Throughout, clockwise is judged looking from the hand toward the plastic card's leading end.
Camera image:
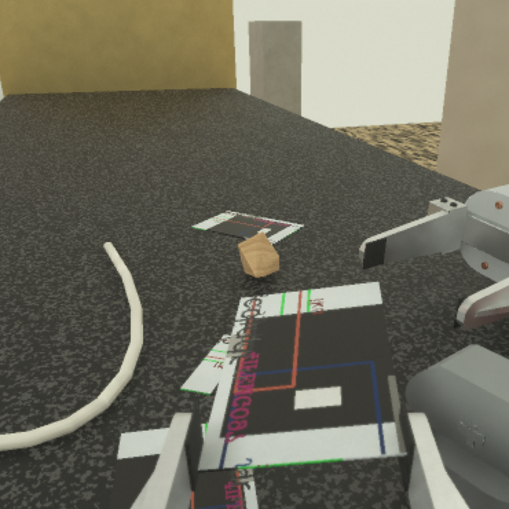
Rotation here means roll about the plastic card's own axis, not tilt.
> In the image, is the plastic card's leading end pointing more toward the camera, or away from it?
away
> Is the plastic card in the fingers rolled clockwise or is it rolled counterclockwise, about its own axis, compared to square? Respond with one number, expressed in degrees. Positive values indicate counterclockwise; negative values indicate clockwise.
+9
